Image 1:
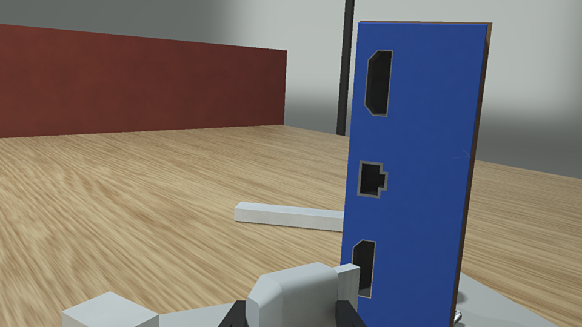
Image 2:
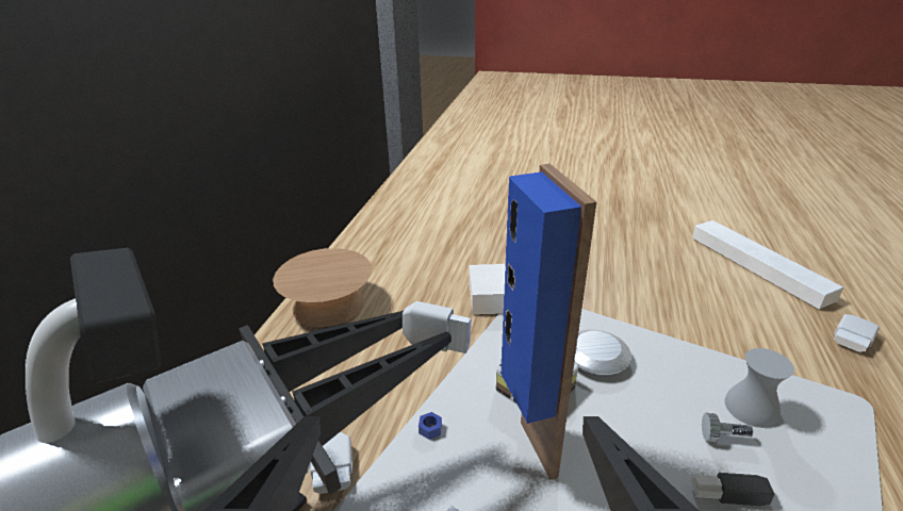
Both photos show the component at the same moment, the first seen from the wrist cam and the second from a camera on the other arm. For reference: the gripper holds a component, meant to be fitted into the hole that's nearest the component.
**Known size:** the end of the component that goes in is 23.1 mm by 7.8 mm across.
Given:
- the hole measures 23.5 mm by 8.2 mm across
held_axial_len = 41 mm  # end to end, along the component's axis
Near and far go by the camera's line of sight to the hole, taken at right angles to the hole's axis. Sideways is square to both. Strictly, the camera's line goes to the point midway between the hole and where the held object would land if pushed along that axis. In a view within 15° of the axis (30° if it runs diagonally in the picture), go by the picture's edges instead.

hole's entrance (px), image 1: (362, 268)
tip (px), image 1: (350, 295)
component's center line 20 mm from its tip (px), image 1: (306, 309)
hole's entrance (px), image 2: (508, 326)
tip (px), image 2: (469, 334)
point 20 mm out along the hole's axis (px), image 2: (477, 333)
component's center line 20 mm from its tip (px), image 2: (437, 327)
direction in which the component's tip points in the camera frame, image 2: [0.96, 0.18, -0.23]
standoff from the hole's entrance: 25 mm
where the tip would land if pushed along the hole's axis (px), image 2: (508, 326)
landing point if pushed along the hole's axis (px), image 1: (362, 268)

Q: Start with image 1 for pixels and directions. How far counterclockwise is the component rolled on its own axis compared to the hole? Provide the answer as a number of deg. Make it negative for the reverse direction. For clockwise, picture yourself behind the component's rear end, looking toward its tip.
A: +3

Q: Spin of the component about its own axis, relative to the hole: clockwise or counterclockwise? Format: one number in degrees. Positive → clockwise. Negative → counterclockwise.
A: -3

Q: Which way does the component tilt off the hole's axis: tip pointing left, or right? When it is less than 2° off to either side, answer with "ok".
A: right

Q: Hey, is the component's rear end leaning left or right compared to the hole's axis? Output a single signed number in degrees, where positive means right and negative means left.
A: -32
